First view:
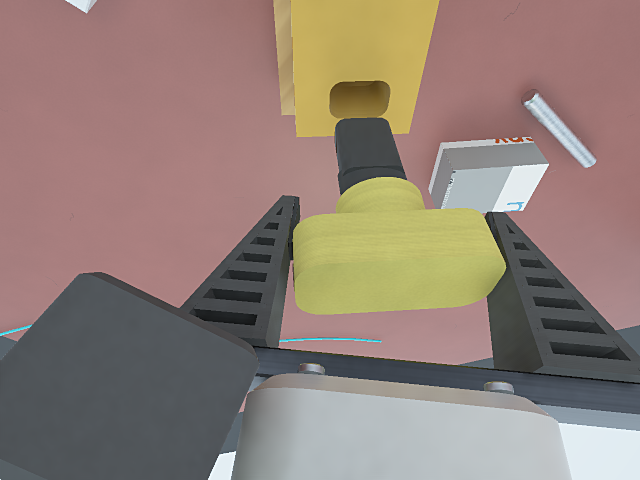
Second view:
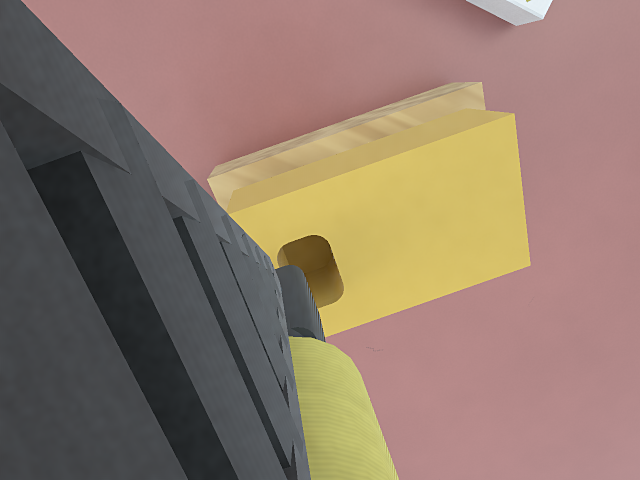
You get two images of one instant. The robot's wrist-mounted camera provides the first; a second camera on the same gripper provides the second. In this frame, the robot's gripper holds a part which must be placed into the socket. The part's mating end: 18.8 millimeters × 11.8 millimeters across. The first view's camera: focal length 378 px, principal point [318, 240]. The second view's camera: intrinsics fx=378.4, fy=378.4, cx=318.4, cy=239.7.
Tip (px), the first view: [361, 131]
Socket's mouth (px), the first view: [359, 100]
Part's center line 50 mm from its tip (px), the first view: [387, 243]
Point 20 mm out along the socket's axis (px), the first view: [368, 134]
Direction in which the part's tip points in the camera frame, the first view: [-0.07, -0.78, 0.63]
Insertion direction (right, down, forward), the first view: [-0.07, -0.78, 0.63]
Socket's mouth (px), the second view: [311, 274]
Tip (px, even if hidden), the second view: [288, 300]
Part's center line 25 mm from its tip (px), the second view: [295, 372]
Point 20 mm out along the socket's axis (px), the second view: [321, 316]
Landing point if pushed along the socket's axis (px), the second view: [286, 282]
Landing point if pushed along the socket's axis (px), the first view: [357, 117]
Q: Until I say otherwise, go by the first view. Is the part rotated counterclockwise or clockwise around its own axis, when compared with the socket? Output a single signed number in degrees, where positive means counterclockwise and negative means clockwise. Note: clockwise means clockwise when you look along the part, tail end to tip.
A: 0
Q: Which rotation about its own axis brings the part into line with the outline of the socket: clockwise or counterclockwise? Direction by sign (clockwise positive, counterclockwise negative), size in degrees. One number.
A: 0
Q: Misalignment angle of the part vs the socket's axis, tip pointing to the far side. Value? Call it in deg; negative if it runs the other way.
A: 0
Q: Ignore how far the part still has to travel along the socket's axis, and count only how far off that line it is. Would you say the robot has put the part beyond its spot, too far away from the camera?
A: Yes
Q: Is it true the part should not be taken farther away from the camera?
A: Yes
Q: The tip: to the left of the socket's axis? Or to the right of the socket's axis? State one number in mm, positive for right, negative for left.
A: -2.0
